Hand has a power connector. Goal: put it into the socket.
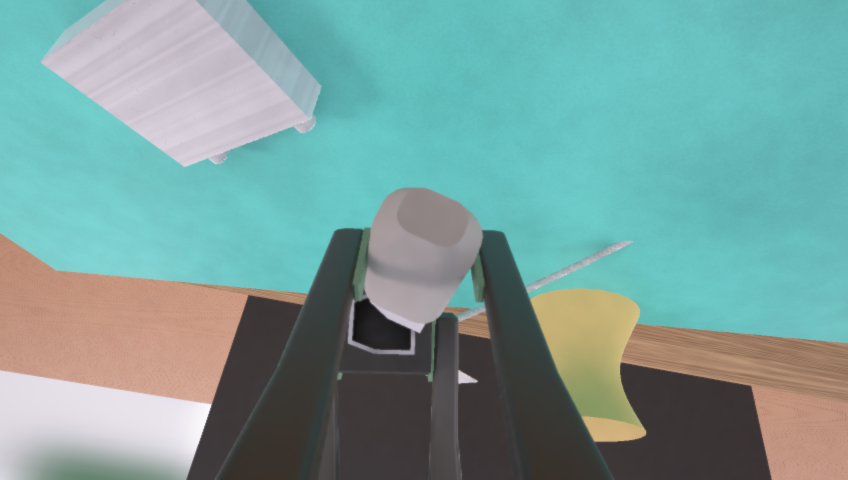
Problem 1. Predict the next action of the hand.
Tilt the power connector's tail end 7.4 degrees left and 8.6 degrees toward the bottom of the picture, pivoting on its leading end. Twist it 22.3 degrees counterclockwise, as seen from its tail end. Move the power connector 5.5 mm left and 5.9 mm toward the bottom of the picture. Then push it straight in.
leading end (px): (403, 297)
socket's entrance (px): (382, 321)
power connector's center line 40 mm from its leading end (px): (430, 225)
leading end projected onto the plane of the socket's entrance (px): (404, 299)
